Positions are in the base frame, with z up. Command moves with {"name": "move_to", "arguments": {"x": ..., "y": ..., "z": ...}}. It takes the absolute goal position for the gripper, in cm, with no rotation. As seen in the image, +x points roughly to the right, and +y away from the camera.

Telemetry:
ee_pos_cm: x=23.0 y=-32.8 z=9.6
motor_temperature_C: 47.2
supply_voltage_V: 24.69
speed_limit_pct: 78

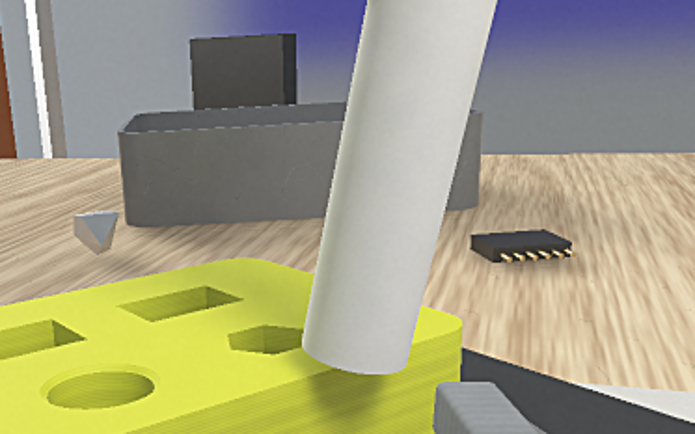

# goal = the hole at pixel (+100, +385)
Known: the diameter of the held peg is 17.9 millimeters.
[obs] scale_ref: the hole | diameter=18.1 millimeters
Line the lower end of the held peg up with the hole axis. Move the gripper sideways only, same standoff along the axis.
{"name": "move_to", "arguments": {"x": 18.7, "y": -33.0, "z": 9.6}}
